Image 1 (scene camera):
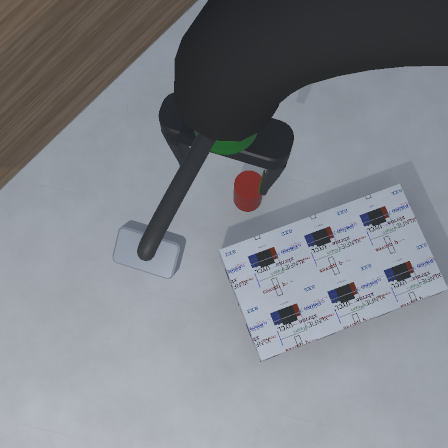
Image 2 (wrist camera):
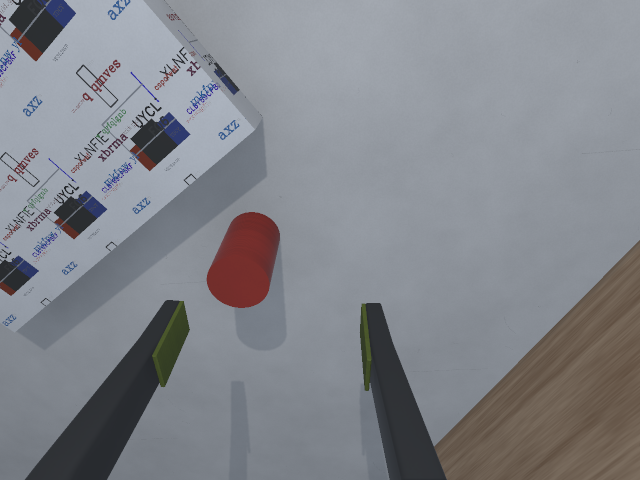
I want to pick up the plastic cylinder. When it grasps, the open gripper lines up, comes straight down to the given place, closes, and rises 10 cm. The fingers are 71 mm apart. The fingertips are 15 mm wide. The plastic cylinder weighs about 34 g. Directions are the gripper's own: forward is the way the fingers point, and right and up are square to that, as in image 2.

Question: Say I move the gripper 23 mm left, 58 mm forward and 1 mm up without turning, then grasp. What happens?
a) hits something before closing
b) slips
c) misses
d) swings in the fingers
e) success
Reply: e

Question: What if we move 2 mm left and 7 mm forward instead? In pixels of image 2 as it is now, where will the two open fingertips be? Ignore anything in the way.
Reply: [186, 305] and [354, 307]

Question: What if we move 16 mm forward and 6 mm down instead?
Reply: [200, 302] and [357, 304]

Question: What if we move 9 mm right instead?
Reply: [209, 315] and [383, 318]

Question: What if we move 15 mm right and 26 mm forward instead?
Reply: [236, 279] and [390, 281]

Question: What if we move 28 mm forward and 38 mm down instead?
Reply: [215, 337] and [353, 339]

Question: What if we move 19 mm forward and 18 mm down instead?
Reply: [205, 318] and [356, 320]

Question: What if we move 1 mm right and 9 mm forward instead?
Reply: [197, 301] and [362, 303]
